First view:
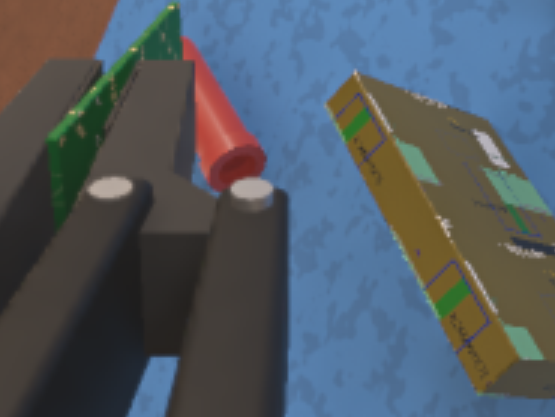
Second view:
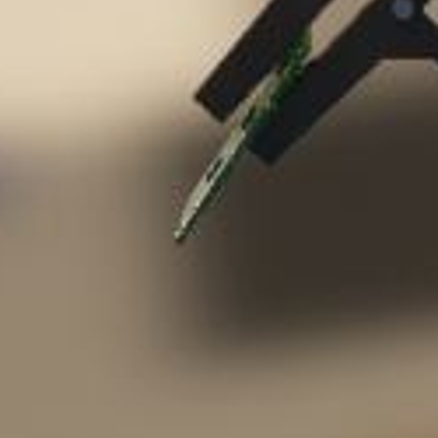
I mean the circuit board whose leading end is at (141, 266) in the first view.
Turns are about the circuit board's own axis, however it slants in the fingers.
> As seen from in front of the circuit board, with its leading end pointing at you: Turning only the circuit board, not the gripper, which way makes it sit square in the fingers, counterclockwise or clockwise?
Clockwise
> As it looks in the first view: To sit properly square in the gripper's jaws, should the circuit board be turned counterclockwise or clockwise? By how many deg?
Counterclockwise, 9.1°
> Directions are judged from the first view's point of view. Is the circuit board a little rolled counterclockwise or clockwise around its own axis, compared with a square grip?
Clockwise
